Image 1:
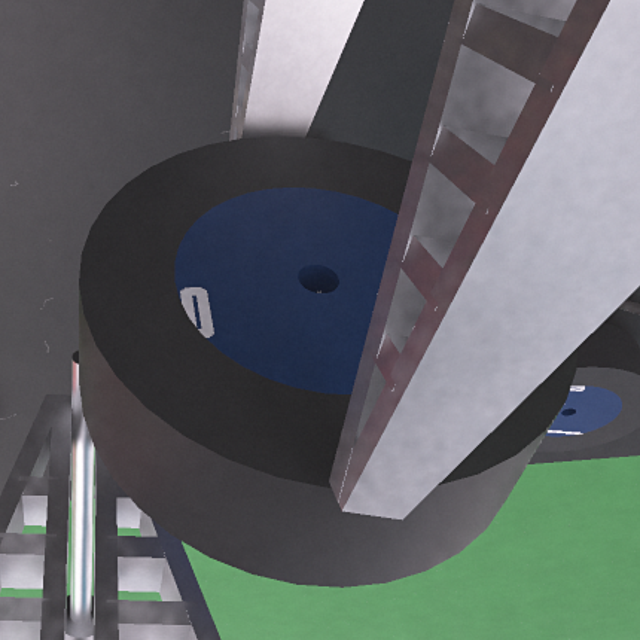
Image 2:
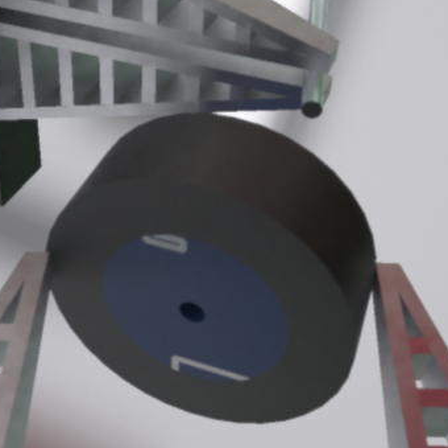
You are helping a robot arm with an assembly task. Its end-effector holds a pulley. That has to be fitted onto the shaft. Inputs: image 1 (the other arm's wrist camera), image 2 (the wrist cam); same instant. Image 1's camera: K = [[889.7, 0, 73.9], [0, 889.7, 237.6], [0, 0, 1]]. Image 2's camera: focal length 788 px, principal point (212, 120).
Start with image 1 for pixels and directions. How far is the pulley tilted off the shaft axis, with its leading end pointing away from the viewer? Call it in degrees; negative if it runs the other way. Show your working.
If it were straight, the pulley would be seen about 51° from end-on
It's seen about 40° from end-on
Its tail end leans 51 - 40 = 11° toward the viewer, so its leading end points away from the viewer
=> 11
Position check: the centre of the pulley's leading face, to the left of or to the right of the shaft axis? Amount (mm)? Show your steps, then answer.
Leading end at (291, 385), shaft at (84, 357)
Gap along the axis ≈ 5.1 mm
Pushed straight on, it lands at (285, 416)
Its miss has a component of 205.0 px to the right
Scale that way ≈ 7.75 px/mm
Offset = 205.0 / 7.75 = 26.5 mm
=> 26.5 mm right
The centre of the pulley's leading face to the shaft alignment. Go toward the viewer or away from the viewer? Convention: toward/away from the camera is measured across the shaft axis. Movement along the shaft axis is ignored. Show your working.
Image 1: leading end at (291, 385), shaft at (84, 357)
Image 2: leading end at (229, 235), shaft at (311, 109)
Let g be the gap along the axis, d the offset away from image 1's camera, and s the offset to the right in image 1
s ≈ 26.5 mm
In image 1 it looks -3.0 mm out along the axis: 0.78 g + 0.62 d - 0.09 s = -3.0
In image 2 it looks -12.9 mm across the axis (right is positive): 0.98 d - 0.22 s = -12.9
Solving: g = 4.9 mm, d = -7.2 mm
=> away
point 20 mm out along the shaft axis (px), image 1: (86, 230)
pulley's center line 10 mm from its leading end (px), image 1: (304, 331)
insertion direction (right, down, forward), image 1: [-0.01, 0.85, 0.52]
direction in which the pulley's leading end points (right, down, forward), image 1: [0.01, 0.73, 0.68]
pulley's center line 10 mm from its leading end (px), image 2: (210, 274)
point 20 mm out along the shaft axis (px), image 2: (306, 190)
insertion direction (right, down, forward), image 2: [0.14, -0.57, 0.81]
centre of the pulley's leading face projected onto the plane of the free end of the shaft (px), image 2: (232, 216)
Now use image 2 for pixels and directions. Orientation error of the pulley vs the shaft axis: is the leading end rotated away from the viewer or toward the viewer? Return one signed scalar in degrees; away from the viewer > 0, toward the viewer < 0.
1
